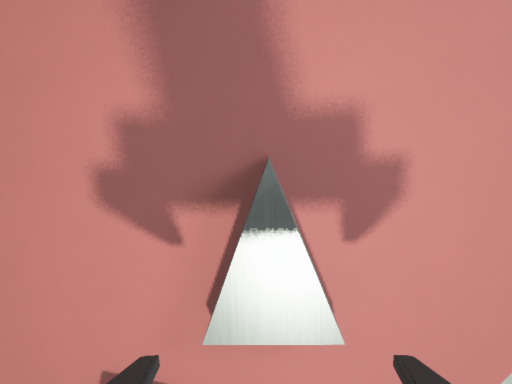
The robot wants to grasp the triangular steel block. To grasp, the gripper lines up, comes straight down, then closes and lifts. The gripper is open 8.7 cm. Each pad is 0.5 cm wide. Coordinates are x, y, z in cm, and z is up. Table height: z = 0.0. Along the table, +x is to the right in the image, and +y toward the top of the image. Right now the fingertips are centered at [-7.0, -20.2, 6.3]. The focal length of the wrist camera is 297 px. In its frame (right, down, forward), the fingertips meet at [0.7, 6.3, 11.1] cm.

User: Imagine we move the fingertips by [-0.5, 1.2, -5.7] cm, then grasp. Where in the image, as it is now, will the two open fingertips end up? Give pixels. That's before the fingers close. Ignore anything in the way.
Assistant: [186, 264] and [343, 261]

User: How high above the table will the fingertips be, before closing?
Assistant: 0.6 cm

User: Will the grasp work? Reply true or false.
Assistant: true

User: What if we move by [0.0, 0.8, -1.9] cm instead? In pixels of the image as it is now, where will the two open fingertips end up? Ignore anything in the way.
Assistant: [173, 311] and [376, 310]

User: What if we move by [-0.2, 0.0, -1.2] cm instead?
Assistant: [164, 338] and [375, 337]

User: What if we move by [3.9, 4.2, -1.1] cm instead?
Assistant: [263, 246] and [498, 242]

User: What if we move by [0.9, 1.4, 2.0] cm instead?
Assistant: [161, 372] and [457, 372]
